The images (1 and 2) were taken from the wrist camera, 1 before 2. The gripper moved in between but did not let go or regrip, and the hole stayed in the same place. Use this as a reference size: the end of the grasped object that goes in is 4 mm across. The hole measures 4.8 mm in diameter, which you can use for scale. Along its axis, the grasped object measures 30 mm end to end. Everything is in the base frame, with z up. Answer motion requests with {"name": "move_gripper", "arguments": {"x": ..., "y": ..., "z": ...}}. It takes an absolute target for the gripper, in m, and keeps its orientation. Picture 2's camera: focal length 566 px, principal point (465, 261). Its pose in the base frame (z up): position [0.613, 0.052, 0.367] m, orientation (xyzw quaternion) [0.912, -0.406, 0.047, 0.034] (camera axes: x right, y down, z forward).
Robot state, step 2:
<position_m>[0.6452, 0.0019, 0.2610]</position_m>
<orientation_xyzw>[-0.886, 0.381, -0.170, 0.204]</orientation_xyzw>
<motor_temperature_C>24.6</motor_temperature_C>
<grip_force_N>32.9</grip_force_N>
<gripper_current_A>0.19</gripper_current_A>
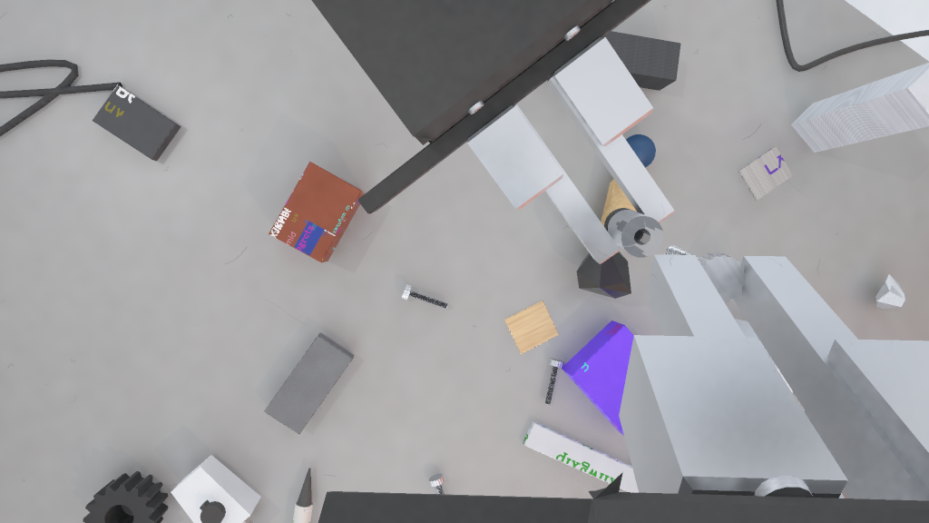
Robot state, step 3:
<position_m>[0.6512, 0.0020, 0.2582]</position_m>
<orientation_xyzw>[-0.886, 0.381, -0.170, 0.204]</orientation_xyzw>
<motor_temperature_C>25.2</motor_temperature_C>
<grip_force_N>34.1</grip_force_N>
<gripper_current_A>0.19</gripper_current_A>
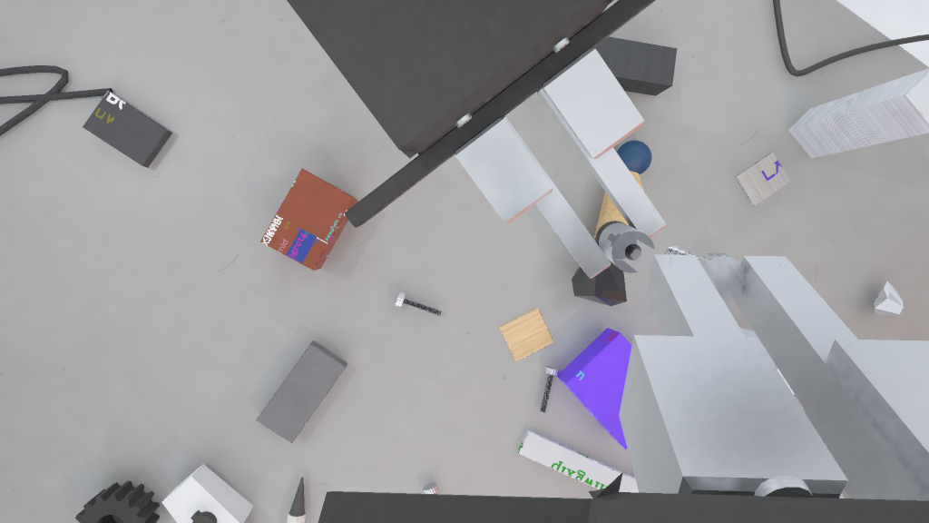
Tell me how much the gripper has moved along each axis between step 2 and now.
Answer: [0.0060, 0.0001, -0.0028]
